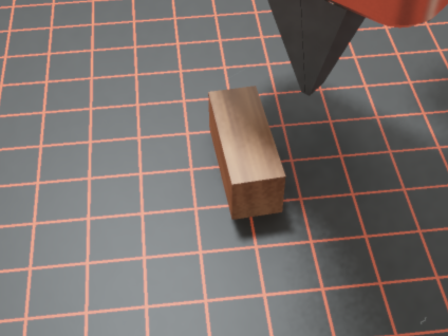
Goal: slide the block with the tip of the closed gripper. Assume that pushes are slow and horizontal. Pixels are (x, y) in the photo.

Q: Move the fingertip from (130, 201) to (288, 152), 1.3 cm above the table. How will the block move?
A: It slides, and turns counterclockwise by about 60° (seen from above).
